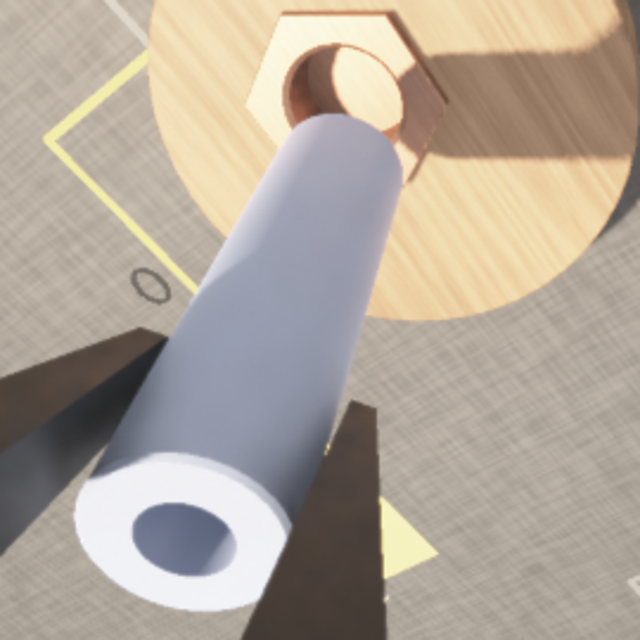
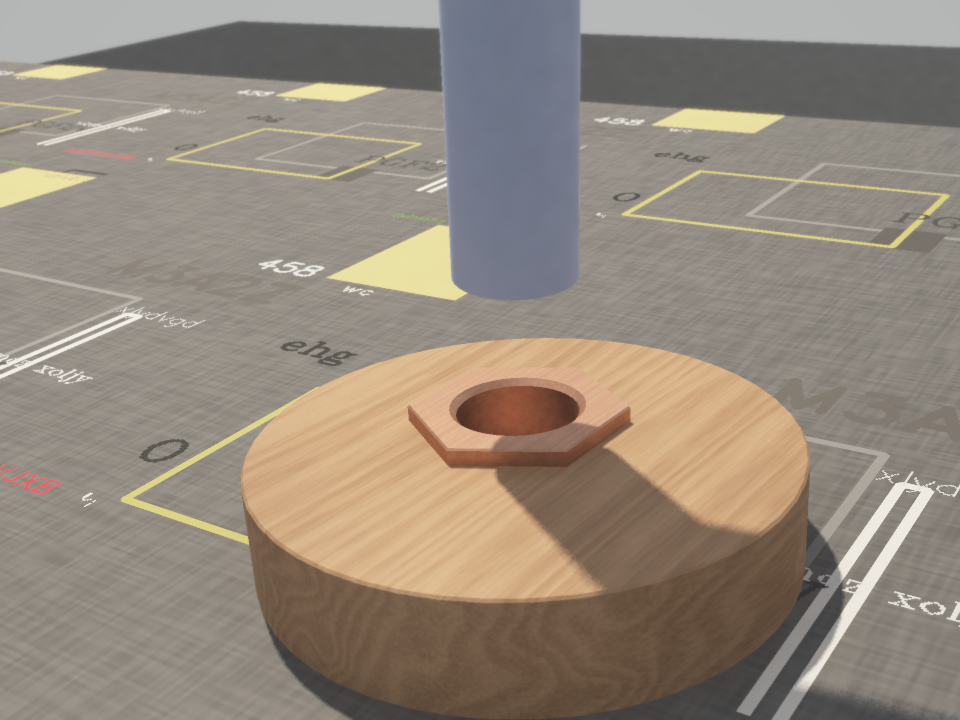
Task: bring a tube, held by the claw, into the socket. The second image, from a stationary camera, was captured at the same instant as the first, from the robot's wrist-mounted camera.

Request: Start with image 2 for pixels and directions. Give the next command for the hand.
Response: Swing the tube's tail end 4° to the far side, pivoting on its tip. Move the tube 1 mm left and 8 mm to the far side. Then guide it straight in.
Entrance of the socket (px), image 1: [344, 105]
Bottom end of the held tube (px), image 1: [340, 173]
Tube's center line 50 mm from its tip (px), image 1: [285, 304]
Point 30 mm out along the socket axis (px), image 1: [307, 158]
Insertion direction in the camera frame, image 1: [0.10, -0.53, 0.84]
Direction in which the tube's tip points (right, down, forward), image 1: [0.02, -0.54, 0.84]
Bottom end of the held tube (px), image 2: [515, 274]
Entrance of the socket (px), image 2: [517, 405]
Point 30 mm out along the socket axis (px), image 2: [510, 272]
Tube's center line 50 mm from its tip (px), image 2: [509, 18]
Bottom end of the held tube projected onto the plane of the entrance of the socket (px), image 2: [522, 420]
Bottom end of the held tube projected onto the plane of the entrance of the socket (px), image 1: [376, 114]
